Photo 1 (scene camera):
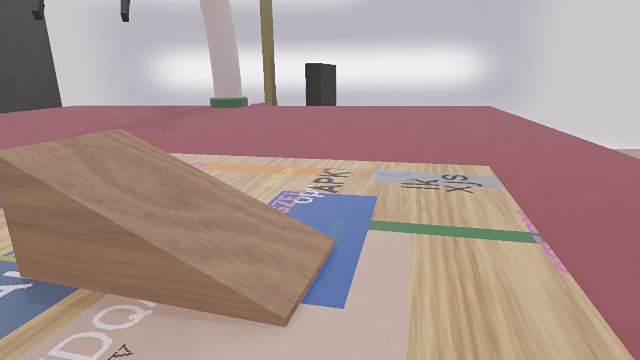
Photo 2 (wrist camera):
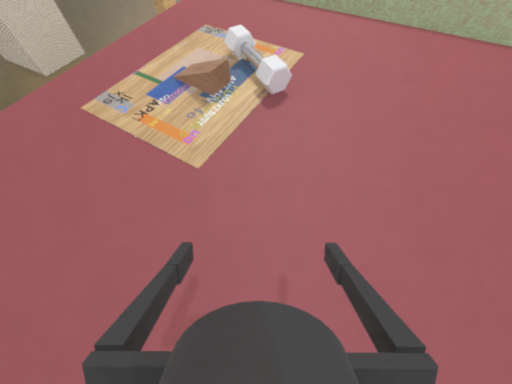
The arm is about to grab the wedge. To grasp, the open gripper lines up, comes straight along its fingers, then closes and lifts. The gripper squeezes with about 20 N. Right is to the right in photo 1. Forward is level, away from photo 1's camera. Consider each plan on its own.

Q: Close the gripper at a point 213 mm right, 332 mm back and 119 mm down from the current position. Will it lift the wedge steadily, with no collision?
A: No

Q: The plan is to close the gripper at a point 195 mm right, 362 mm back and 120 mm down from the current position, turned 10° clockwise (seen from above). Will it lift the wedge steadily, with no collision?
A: No.

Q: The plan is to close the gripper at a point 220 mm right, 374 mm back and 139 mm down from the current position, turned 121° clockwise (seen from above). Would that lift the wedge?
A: Yes

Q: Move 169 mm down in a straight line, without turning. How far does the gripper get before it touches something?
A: About 144 mm

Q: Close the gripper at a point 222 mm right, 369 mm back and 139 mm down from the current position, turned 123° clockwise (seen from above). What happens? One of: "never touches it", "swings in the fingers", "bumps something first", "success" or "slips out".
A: success

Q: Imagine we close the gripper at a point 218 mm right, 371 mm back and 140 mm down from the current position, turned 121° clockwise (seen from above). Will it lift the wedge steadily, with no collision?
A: Yes.

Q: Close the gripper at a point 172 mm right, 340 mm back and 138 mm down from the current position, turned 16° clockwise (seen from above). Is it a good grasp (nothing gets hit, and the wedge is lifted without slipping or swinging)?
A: No

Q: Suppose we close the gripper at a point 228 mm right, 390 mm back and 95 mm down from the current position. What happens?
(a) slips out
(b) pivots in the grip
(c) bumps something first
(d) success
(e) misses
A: e

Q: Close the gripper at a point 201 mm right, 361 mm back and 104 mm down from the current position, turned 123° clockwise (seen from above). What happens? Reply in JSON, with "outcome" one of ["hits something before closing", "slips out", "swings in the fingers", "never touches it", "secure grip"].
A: {"outcome": "secure grip"}

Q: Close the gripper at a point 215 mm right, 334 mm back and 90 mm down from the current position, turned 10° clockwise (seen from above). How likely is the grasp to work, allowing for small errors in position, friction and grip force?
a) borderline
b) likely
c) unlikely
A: c

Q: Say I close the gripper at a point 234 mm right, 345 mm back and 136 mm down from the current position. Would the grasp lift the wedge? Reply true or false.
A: false

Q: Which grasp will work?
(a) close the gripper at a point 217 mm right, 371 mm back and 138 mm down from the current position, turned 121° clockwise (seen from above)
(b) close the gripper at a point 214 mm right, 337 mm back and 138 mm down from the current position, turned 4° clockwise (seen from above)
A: (a)

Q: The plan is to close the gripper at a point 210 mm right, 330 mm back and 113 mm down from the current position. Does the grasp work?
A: No.
